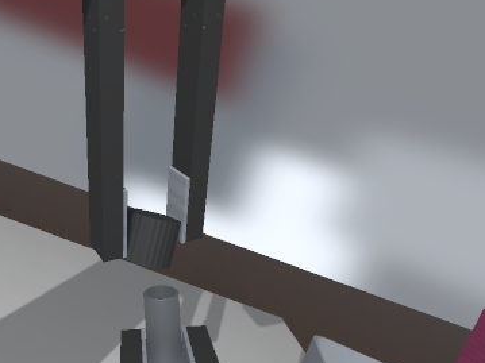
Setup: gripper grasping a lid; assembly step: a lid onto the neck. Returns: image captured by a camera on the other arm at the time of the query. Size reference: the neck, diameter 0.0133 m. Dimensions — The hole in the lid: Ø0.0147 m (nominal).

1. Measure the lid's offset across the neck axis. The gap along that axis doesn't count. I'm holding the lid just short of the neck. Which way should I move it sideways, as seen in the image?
Right.

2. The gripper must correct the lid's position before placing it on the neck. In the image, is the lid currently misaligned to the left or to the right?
To the left
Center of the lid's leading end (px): (143, 259)

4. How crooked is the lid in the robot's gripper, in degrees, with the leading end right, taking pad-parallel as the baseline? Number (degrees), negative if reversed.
-20

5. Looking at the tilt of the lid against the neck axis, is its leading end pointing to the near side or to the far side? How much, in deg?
Near side, 6°
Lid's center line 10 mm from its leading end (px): (149, 233)
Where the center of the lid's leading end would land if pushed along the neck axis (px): (145, 294)
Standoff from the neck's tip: 13.7 mm
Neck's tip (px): (160, 292)

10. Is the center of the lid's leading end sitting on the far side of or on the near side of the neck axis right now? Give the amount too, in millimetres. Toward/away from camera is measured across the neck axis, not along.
Near side, 1.8 mm

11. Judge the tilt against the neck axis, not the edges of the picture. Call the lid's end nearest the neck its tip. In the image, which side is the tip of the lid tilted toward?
Left

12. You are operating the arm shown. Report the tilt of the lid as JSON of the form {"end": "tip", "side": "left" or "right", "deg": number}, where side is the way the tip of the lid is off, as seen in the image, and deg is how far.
{"end": "tip", "side": "left", "deg": 17}
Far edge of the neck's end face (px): (160, 285)
